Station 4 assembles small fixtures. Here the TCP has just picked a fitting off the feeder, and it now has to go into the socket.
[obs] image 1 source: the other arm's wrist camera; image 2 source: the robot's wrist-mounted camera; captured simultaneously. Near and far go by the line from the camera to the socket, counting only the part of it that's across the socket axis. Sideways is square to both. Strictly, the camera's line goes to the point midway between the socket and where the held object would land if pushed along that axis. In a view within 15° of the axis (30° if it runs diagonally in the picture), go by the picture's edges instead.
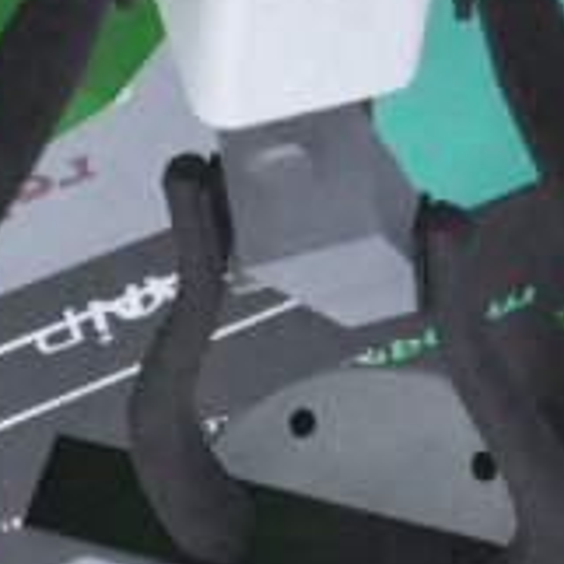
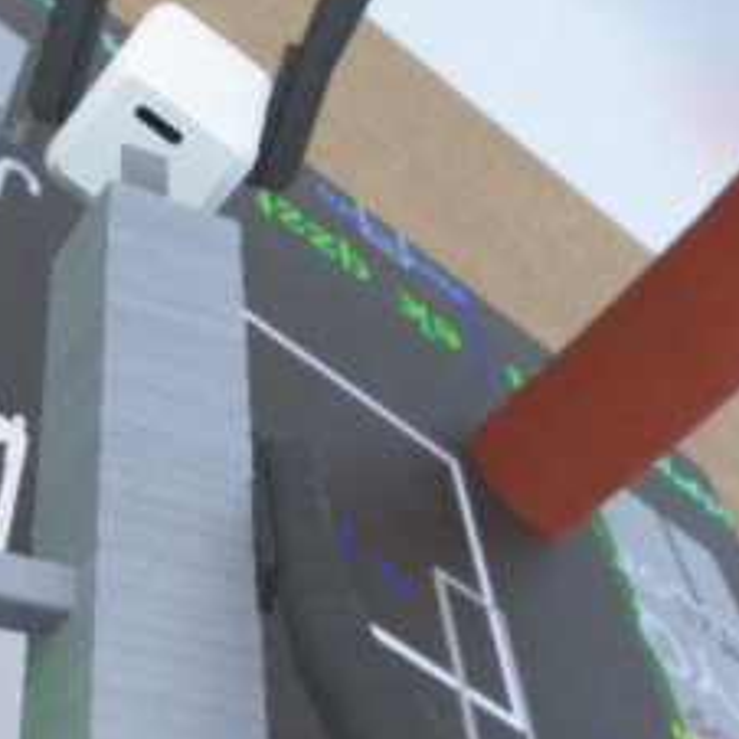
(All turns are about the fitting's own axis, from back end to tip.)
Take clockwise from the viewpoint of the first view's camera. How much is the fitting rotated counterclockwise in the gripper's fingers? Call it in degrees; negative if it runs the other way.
24
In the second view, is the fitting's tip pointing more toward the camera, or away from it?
away
